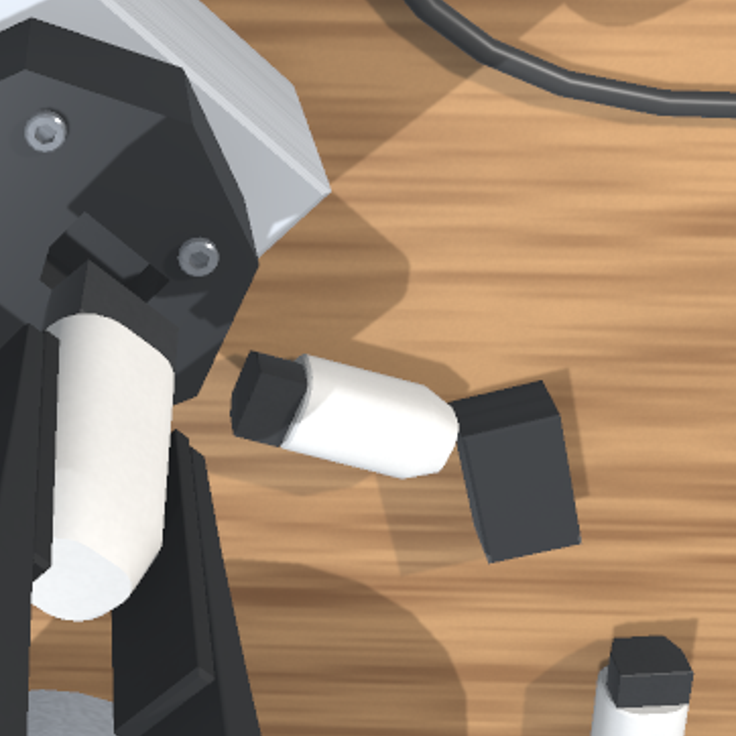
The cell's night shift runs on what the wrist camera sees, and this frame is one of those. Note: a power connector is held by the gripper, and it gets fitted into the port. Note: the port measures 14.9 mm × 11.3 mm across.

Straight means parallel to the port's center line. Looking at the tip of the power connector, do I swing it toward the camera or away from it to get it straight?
Away

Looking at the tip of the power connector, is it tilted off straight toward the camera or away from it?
Toward

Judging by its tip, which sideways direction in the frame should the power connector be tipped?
Left

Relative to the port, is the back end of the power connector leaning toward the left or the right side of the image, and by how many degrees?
Toward the left side, 5.9 degrees

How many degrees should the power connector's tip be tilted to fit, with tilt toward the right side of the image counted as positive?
-5.9°

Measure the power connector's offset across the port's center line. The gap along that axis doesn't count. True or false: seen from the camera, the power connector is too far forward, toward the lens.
True

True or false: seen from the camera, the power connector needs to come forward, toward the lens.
False

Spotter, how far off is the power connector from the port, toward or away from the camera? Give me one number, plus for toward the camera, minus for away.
+2.1 mm
